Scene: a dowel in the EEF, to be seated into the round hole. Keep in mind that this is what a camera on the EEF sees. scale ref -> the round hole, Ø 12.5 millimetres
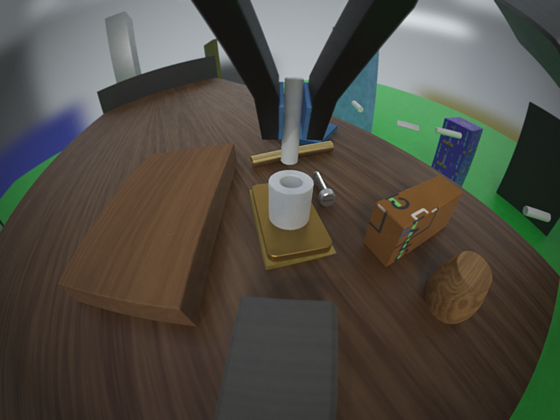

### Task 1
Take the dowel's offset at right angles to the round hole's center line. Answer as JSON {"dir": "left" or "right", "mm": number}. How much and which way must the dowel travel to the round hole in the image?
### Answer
{"dir": "right", "mm": 1.7}
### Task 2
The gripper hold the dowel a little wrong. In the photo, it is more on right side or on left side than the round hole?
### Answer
Left side
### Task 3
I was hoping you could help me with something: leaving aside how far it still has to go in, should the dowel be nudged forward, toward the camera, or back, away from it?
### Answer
forward
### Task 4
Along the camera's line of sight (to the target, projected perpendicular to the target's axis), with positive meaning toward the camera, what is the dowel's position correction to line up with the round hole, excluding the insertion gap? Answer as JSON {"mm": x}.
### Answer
{"mm": 13.2}
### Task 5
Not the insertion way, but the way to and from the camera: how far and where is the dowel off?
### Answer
13.2 mm too far from the camera
